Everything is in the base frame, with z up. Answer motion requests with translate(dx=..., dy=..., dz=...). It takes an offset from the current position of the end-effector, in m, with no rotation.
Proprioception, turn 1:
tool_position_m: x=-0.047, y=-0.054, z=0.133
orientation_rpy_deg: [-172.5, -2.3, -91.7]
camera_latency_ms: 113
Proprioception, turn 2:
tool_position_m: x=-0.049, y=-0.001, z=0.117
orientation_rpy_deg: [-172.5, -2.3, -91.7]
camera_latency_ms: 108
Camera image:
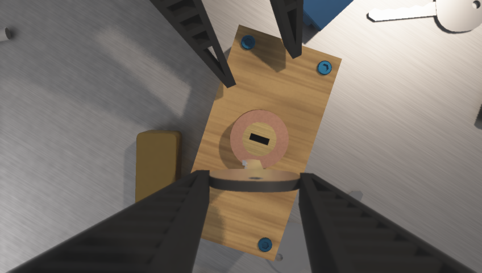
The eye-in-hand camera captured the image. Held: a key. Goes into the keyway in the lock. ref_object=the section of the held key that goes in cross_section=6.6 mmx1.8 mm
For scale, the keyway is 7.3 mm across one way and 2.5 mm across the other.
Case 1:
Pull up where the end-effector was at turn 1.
x=-0.047, y=-0.054, z=0.133
